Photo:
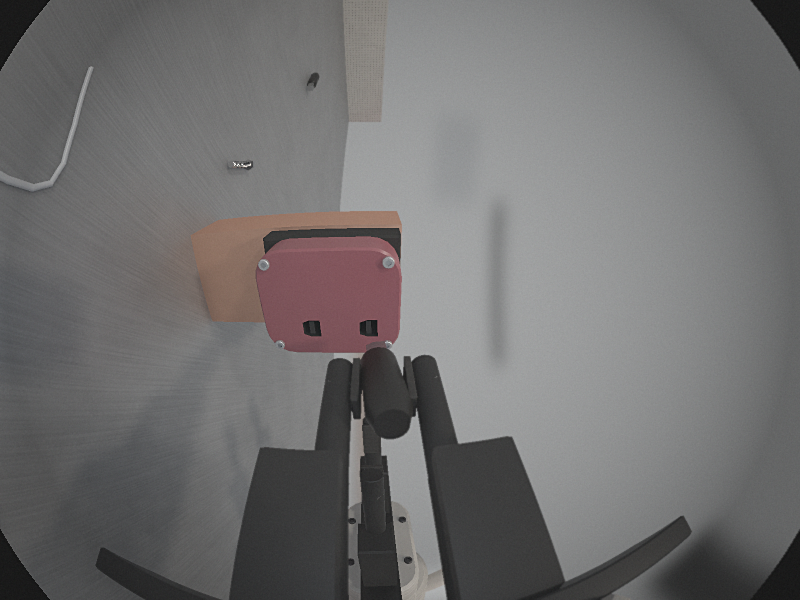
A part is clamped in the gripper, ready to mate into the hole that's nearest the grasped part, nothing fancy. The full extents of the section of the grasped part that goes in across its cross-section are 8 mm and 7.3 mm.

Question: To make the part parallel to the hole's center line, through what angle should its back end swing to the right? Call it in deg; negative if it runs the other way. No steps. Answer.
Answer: -4.1

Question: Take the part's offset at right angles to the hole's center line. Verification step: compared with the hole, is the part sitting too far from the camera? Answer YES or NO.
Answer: YES

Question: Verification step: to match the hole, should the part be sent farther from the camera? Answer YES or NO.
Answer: NO

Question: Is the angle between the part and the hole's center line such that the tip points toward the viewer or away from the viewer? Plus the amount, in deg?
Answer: away, 15.7 degrees

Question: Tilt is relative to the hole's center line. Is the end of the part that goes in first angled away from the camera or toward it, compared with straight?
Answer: away

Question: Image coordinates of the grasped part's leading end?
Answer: [375, 351]

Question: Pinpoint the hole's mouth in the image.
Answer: [368, 328]

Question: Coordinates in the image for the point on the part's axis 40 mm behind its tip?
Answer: [388, 409]

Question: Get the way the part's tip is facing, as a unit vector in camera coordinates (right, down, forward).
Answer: [-0.16, -0.23, 0.96]

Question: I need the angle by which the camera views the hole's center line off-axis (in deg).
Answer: 34.4 degrees

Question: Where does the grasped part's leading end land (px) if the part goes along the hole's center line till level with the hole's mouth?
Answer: [375, 330]
